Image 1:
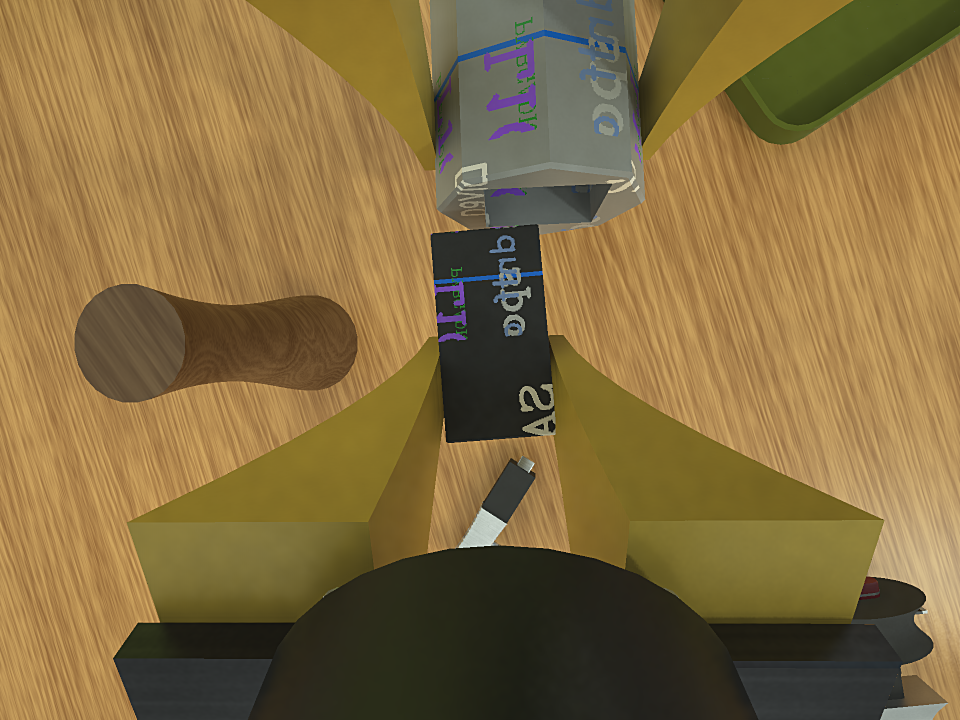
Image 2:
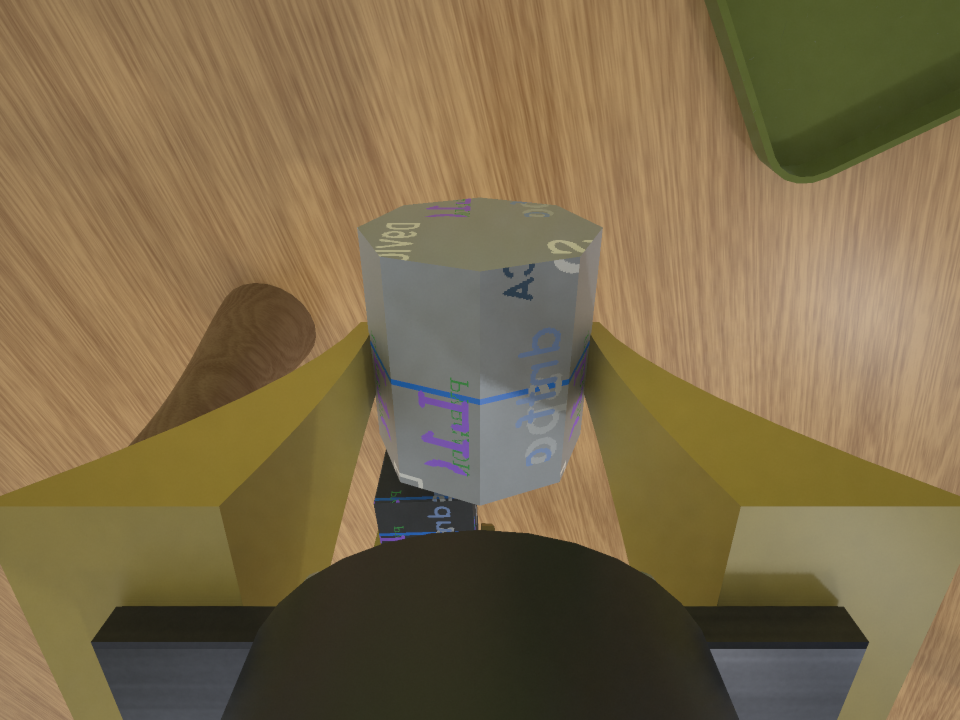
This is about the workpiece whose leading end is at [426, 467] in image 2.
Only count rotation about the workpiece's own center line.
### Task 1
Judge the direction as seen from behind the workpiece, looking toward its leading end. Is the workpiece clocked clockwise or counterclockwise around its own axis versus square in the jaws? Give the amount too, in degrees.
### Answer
0°
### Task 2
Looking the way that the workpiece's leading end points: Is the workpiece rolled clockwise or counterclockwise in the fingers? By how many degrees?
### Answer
0°
